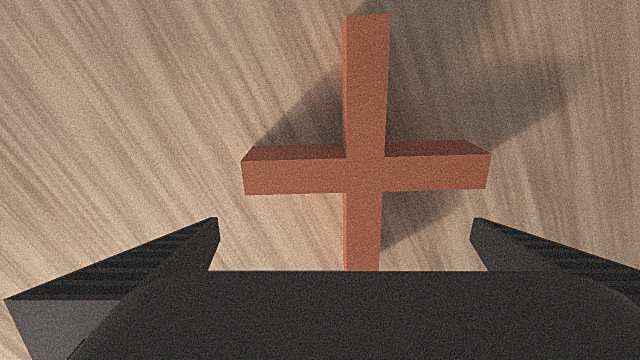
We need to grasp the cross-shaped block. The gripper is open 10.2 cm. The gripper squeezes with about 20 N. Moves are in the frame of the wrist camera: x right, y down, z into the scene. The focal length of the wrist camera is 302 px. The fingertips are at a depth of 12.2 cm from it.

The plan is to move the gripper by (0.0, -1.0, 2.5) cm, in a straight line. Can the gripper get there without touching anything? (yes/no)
yes

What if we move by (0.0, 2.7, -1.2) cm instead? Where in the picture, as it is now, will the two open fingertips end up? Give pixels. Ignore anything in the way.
(207, 307) and (488, 307)

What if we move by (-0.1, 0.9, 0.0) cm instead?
(217, 251) and (470, 251)

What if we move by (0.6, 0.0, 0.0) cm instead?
(235, 228) and (487, 228)

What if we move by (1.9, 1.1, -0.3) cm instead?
(263, 256) and (522, 256)

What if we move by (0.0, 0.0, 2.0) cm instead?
(233, 221) and (450, 221)

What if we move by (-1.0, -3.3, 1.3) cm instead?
(206, 149) and (434, 150)
